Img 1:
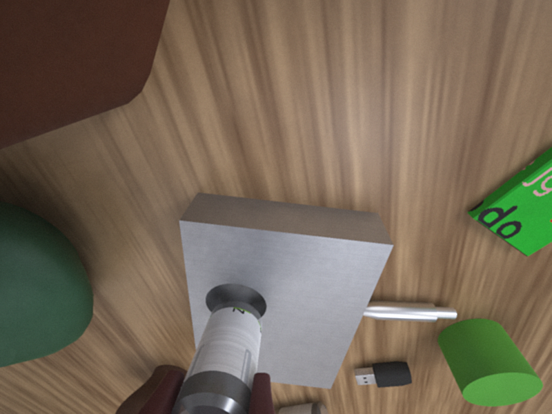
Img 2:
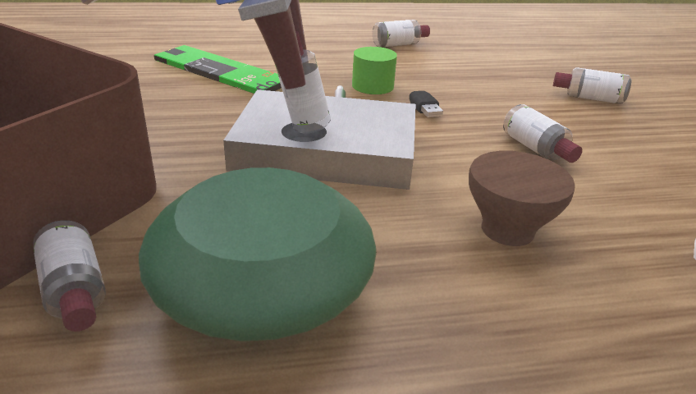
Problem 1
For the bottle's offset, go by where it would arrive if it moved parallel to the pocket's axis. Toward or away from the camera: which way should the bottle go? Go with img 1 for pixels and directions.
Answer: Toward the camera

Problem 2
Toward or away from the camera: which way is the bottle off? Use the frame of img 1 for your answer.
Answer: Away from the camera

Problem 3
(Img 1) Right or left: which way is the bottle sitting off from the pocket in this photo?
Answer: right

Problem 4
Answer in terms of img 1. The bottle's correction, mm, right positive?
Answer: -1.7 mm

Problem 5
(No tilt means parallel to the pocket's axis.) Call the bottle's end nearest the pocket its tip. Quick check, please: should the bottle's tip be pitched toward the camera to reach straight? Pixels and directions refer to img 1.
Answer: Yes
